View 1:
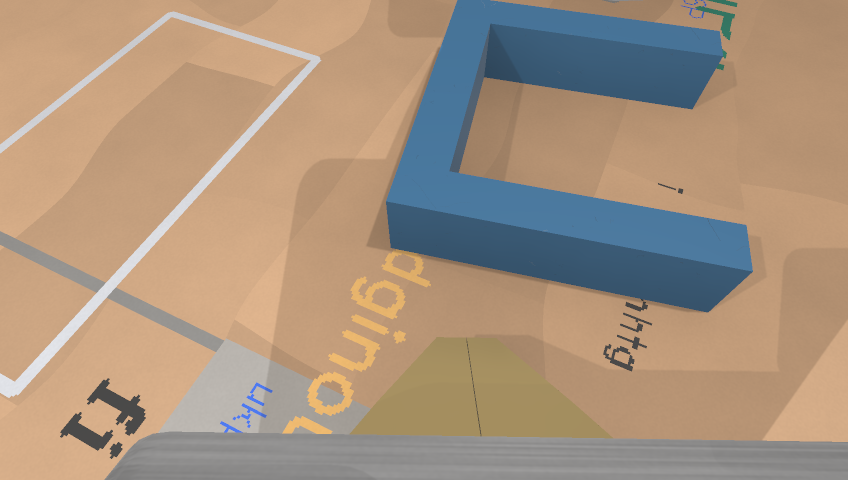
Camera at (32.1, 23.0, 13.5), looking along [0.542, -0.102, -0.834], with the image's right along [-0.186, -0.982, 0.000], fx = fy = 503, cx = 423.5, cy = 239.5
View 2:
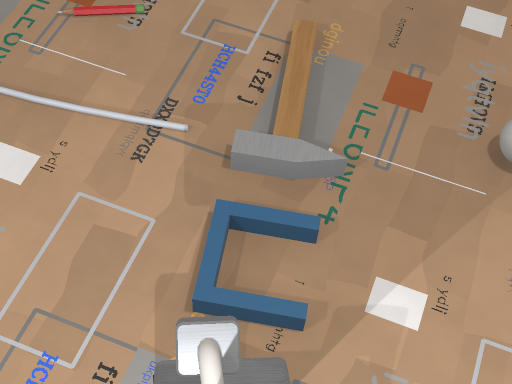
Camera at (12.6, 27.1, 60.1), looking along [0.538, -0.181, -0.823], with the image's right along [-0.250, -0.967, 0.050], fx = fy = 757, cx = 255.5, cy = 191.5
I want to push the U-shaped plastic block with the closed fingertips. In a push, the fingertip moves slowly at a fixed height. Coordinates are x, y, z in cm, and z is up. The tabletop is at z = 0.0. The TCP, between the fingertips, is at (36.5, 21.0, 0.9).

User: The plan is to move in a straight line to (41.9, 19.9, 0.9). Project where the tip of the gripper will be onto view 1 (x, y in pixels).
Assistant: (460, 194)

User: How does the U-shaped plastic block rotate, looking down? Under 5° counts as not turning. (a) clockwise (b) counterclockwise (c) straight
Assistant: a
